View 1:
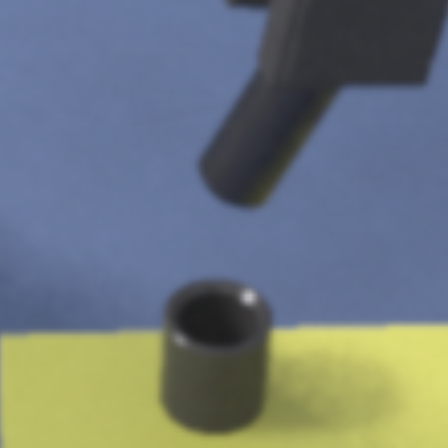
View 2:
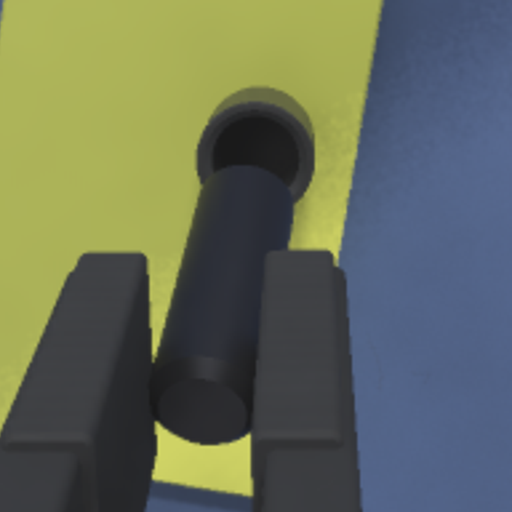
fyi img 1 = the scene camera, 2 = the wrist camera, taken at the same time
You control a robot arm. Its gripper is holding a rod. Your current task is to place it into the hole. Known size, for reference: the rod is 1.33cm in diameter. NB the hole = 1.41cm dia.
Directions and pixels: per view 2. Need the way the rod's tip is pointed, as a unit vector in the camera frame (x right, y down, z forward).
[0.10, -0.48, 0.87]

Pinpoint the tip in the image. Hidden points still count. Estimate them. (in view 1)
(228, 187)

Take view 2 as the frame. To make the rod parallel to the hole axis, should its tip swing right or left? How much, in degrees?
5 degrees left

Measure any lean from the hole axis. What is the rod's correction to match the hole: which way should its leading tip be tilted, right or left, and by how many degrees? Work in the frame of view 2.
Left, 5 degrees

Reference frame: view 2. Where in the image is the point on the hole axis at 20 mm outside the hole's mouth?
(249, 186)

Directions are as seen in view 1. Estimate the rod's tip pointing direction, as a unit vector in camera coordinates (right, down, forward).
[-0.43, 0.77, 0.47]

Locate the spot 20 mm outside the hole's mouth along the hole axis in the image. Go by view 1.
(225, 224)

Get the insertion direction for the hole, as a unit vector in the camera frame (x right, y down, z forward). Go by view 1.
[-0.03, 0.85, 0.52]

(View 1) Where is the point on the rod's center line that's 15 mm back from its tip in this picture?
(271, 121)

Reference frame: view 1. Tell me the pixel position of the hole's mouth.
(218, 314)

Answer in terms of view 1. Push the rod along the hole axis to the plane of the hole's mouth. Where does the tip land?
(218, 313)

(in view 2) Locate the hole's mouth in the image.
(255, 161)

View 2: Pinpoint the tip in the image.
(247, 198)

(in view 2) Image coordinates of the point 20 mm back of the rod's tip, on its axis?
(228, 291)

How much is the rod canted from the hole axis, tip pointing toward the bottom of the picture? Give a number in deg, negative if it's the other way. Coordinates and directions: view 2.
-23

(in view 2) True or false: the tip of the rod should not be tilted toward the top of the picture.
True

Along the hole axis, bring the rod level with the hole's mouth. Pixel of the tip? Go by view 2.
(256, 161)

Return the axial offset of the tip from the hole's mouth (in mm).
28.0
